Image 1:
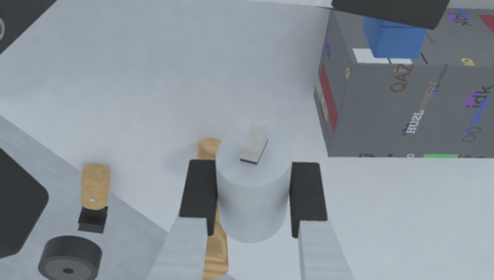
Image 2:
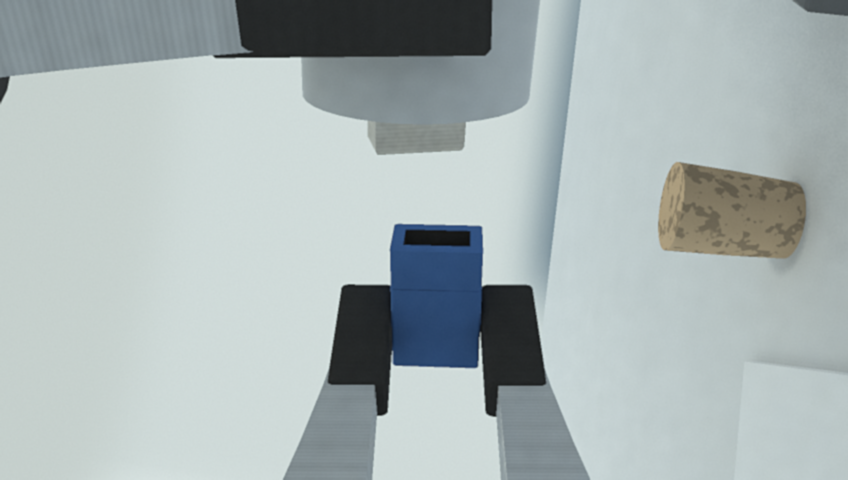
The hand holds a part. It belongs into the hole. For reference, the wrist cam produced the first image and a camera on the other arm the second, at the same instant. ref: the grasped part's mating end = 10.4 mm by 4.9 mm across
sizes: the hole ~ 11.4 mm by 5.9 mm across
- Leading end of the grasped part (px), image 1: (254, 137)
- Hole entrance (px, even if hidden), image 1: (388, 42)
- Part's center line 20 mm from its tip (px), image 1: (253, 185)
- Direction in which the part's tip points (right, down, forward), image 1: [0.00, -0.74, -0.67]
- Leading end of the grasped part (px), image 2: (415, 145)
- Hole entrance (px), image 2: (437, 237)
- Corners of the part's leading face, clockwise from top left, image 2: (369, 140), (450, 136), (461, 150), (377, 155)
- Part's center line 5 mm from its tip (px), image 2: (416, 104)
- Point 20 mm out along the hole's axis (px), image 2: (438, 126)
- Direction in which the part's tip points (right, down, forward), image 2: [-0.04, 0.88, 0.47]
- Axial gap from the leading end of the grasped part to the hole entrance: 29 mm
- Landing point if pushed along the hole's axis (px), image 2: (416, 345)
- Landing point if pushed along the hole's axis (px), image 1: (256, 43)
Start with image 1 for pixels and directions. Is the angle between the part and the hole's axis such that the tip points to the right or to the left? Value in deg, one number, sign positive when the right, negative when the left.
0
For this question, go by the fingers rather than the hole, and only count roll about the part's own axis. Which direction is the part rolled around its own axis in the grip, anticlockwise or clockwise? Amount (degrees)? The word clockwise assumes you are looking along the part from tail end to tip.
Anticlockwise, 17 degrees
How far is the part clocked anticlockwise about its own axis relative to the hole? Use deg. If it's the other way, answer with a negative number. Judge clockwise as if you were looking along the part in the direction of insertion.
17
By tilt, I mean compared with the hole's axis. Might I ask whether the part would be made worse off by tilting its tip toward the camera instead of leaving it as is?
Yes
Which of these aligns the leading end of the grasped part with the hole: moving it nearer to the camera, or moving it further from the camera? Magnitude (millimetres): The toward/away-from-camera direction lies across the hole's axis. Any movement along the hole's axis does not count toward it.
Further, 7 mm
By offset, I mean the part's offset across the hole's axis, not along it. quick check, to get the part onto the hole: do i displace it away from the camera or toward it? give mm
away from the camera, 7 mm
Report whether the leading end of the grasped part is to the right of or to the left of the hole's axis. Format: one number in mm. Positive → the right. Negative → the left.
-31
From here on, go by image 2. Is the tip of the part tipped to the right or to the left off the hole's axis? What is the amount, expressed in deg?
Left, 2 degrees
